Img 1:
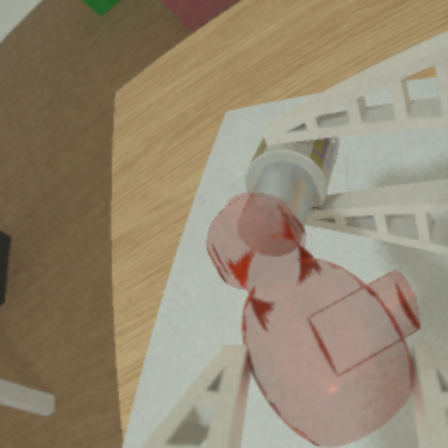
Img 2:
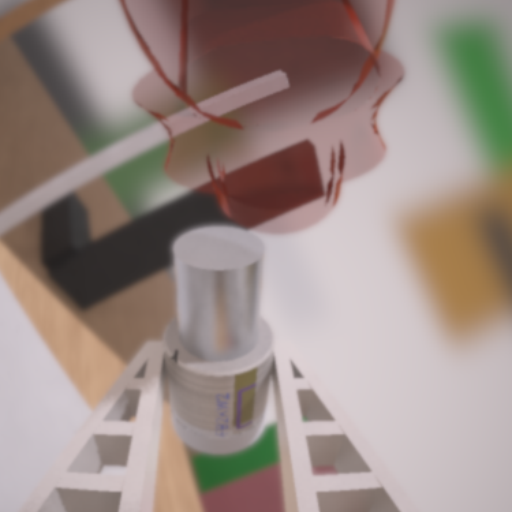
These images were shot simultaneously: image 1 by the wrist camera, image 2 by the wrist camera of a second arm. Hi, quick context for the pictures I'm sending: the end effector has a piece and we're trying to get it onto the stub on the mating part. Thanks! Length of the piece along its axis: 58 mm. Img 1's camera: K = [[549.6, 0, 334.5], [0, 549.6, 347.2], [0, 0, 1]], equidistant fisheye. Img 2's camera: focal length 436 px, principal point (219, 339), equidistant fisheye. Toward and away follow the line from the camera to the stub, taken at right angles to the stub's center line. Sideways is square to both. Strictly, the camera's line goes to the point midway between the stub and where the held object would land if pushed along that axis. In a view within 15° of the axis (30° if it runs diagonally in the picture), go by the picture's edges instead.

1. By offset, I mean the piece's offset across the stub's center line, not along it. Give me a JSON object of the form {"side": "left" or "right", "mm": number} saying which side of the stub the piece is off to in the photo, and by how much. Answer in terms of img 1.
{"side": "left", "mm": 4.6}
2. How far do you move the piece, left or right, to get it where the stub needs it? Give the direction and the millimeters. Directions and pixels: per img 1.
4.6 mm right
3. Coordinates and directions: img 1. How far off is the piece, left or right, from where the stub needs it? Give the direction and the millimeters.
4.6 mm left
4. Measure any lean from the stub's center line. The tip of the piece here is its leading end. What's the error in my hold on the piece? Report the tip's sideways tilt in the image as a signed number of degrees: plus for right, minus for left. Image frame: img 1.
-32.4°
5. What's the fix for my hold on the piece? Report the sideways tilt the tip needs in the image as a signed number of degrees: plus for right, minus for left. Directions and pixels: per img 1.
32.4°
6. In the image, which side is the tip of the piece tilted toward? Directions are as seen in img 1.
Left
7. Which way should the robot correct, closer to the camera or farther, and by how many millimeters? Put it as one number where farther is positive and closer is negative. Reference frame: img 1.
+9.9 mm
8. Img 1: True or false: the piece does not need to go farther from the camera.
False
